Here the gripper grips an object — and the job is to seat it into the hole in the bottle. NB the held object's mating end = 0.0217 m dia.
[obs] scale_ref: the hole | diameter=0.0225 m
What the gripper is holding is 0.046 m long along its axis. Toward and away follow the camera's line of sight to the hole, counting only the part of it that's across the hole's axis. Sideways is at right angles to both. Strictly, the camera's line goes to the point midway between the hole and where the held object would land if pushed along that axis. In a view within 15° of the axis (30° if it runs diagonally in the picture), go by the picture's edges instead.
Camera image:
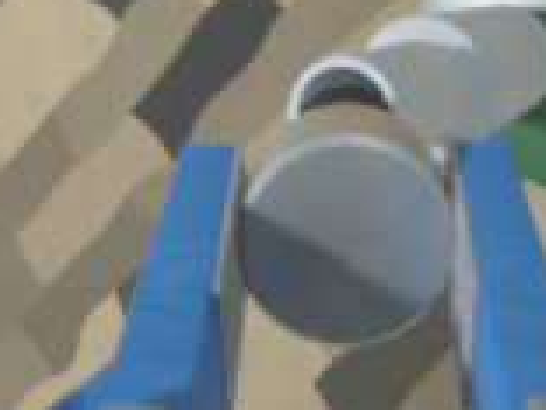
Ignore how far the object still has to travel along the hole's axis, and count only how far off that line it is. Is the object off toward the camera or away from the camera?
toward the camera
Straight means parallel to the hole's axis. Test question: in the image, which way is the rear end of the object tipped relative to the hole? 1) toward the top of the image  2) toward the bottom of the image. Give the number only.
2
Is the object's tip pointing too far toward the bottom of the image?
No
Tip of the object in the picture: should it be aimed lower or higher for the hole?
lower
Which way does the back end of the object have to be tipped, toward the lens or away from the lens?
Away from the lens
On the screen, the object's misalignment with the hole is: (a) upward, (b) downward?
(b) downward
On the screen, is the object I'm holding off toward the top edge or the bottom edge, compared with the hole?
bottom
